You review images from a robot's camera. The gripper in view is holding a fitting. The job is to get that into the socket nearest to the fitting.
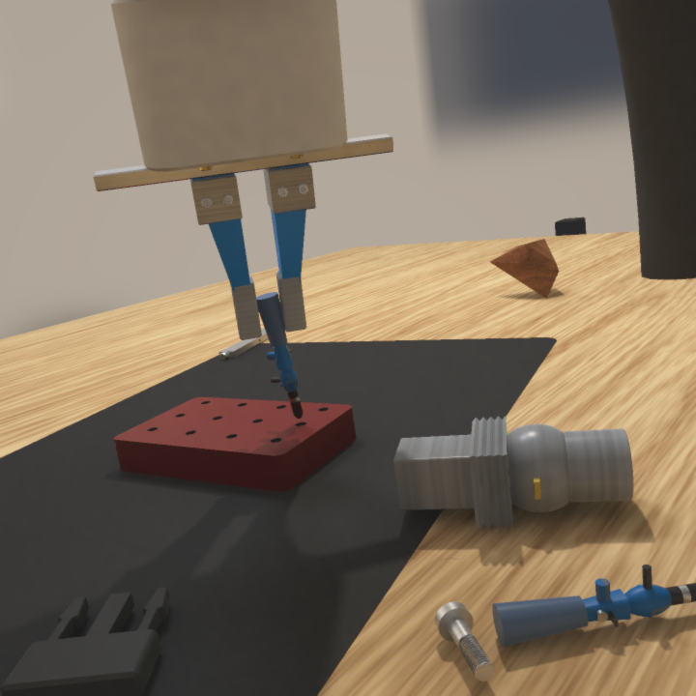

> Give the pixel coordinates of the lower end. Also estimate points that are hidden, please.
(299, 417)
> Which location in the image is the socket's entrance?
(300, 424)
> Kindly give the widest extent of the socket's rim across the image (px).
11 px
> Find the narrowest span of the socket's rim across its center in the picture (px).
3 px
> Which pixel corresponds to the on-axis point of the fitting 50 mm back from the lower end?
(270, 312)
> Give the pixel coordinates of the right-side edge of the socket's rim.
(306, 423)
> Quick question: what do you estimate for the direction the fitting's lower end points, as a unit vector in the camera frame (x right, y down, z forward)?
[0.23, 0.93, 0.30]
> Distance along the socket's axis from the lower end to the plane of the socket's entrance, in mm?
2 mm
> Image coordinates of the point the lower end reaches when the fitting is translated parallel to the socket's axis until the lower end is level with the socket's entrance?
(300, 422)
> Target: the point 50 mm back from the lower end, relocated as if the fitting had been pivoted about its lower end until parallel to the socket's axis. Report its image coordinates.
(282, 309)
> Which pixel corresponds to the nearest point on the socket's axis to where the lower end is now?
(300, 418)
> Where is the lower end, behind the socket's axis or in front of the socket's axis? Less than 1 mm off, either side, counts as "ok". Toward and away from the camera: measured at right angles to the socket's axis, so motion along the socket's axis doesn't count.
behind
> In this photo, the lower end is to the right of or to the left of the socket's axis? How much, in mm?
0 mm
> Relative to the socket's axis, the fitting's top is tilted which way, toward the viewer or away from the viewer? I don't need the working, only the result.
toward
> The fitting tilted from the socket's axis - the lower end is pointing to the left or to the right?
right
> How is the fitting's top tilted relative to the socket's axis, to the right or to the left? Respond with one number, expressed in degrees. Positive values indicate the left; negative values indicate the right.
6
